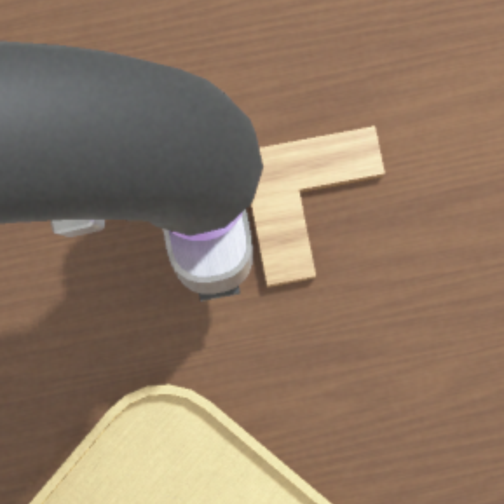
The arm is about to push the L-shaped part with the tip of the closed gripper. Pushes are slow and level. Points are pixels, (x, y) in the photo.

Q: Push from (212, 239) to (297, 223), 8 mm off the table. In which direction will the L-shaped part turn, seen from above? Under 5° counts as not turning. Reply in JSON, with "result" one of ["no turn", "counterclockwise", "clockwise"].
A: {"result": "counterclockwise"}
